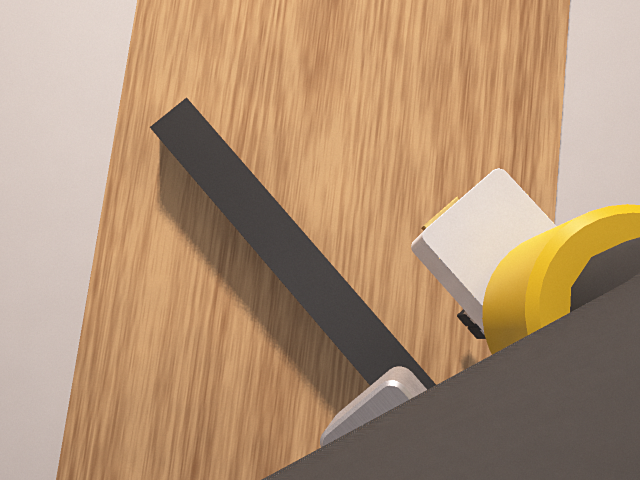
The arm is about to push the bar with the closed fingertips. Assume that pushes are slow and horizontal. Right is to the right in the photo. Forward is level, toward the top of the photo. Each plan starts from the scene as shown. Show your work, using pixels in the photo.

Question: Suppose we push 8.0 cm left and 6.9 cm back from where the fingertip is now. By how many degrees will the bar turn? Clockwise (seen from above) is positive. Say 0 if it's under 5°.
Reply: Center of mass: (303, 270)
Path: (471, 323) to (336, 444)
Looking along the push, its line passes 8.8 cm left of the center of mass.
Pushing on the left turns it clockwise.
Answer: 26

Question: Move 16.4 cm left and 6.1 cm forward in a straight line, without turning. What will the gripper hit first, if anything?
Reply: Path of the gripper's tip: (471, 323) to (195, 220)
Height above the table: 1.3 cm to 1.3 cm
After 7.6 cm, a finger hits the bar at (346, 282).
Answer: The bar

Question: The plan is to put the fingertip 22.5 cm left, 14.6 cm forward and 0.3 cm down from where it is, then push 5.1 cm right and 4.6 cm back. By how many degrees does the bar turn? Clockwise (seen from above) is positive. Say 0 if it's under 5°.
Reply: Center of mass: (303, 270)
Path: (101, 87) to (180, 158)
The line of the push goes through the center of mass.
That leaves almost no lever to turn it.
Answer: 0

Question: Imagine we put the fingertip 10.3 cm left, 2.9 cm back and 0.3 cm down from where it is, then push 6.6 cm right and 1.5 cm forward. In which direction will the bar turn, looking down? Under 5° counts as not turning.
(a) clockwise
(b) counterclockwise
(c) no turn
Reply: Center of mass: (303, 270)
Path: (295, 374) to (408, 348)
Looking along the push, its line passes 5.8 cm right of the center of mass.
Pushing on the right turns it counterclockwise.
Answer: b

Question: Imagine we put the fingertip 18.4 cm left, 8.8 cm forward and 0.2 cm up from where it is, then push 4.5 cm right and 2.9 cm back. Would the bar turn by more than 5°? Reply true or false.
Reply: Center of mass: (303, 270)
Path: (162, 176) to (236, 224)
Looking along the push, its line passes 0.1 cm left of the center of mass.
That leaves almost no lever to turn it.
Answer: false

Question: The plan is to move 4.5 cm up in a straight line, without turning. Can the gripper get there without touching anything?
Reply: Path of the gripper's tip: (471, 323) to (490, 322)
Height above the table: 1.3 cm to 5.8 cm
Nothing is in the way.
Answer: Yes.
